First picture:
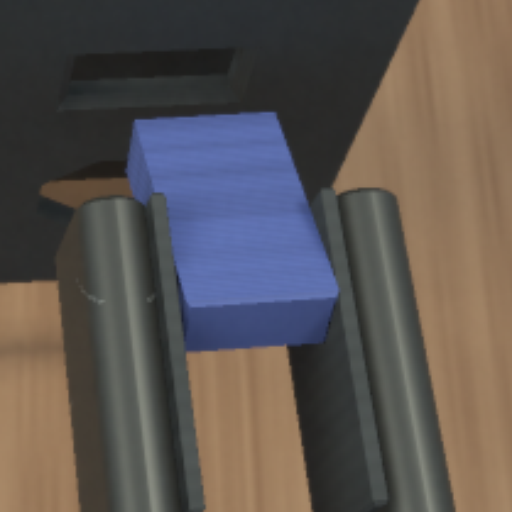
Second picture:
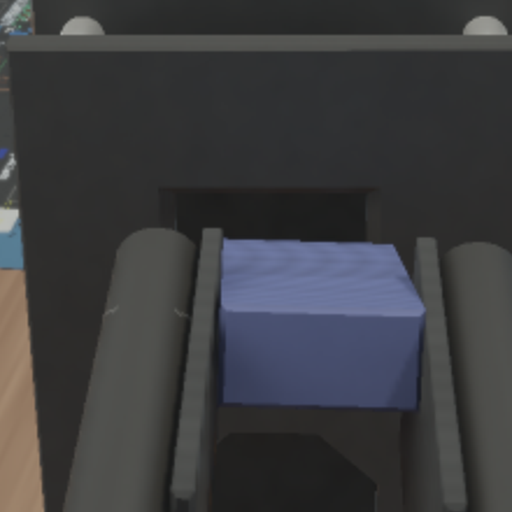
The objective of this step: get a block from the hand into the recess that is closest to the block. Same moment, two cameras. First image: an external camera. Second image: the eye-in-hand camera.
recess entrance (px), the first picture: (156, 79)
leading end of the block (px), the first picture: (199, 138)
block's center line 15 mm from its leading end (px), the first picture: (229, 233)
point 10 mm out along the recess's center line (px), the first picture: (166, 153)
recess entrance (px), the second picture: (270, 250)
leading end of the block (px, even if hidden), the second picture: (306, 283)
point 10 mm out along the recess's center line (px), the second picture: (267, 299)
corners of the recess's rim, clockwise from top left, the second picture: (172, 199), (367, 199), (366, 300), (176, 299)
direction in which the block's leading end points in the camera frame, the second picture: [-0.02, -0.06, 1.00]
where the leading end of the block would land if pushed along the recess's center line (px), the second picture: (307, 240)
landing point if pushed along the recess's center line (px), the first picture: (189, 73)
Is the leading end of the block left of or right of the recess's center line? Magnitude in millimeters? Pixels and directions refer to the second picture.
3.9 mm right
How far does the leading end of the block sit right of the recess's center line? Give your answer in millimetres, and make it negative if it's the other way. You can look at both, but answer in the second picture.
+3.9
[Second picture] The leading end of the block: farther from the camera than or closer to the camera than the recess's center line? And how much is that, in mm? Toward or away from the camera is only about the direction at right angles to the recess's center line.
1.4 mm closer
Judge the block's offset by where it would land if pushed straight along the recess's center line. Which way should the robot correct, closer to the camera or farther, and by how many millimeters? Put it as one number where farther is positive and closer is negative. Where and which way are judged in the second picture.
+1.4 mm
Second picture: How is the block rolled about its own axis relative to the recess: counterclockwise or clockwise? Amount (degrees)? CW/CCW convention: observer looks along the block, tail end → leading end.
3 deg clockwise
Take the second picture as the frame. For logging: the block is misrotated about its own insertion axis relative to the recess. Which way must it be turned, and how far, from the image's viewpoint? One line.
counterclockwise 3 degrees
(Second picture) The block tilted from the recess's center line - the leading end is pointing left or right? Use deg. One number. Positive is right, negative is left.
-2
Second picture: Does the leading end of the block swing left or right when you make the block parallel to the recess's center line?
right
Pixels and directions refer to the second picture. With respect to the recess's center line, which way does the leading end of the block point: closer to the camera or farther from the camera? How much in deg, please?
18 deg farther
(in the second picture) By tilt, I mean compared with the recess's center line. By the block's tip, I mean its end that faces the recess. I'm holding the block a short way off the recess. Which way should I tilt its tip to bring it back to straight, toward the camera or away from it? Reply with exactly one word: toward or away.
toward
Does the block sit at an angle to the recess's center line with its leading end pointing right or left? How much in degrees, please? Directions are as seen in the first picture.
7 deg left
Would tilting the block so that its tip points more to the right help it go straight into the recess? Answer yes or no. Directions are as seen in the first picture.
yes
